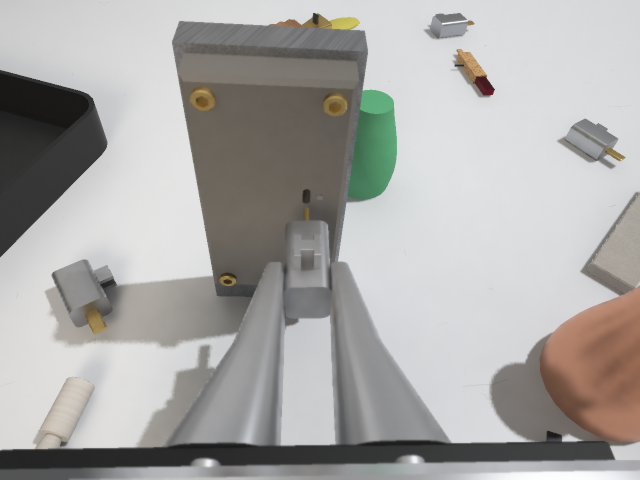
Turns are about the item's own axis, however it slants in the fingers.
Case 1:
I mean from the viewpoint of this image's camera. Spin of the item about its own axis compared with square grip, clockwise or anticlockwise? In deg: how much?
0.0°
